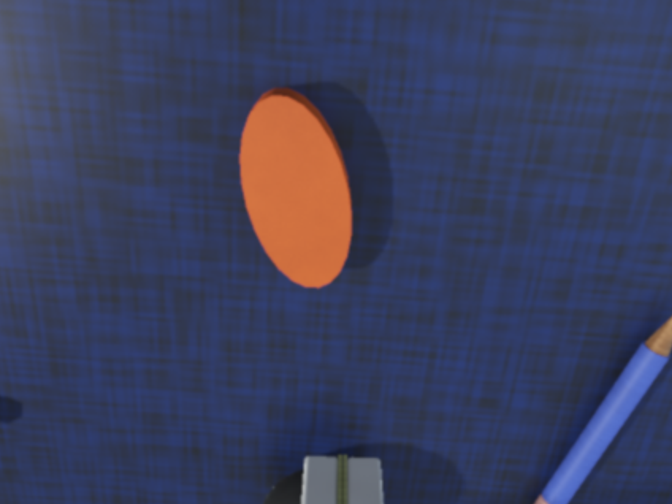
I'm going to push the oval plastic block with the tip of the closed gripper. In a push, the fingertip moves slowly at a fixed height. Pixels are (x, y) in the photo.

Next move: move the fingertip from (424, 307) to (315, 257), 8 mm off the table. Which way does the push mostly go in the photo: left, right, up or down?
left

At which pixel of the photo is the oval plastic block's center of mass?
(298, 191)

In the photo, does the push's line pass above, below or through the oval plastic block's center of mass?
Below it

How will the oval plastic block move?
It slides, and turns clockwise by about 15° (seen from above).
